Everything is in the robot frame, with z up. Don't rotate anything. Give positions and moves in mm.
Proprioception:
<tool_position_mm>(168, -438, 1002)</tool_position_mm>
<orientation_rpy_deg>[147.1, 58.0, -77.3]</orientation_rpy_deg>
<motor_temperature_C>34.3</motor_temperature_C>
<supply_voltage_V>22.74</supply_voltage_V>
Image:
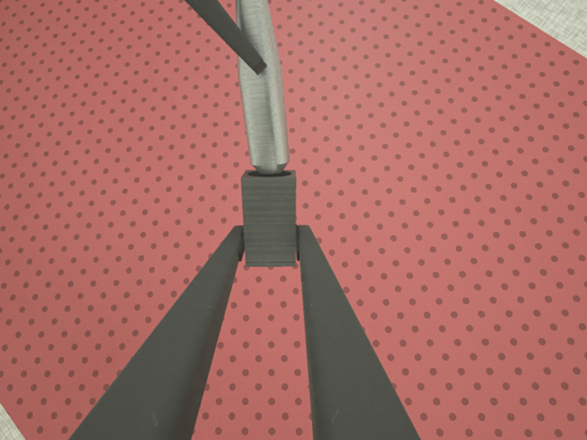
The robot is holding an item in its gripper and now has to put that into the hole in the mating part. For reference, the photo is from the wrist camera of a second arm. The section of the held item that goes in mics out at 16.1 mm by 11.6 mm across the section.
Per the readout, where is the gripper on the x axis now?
168
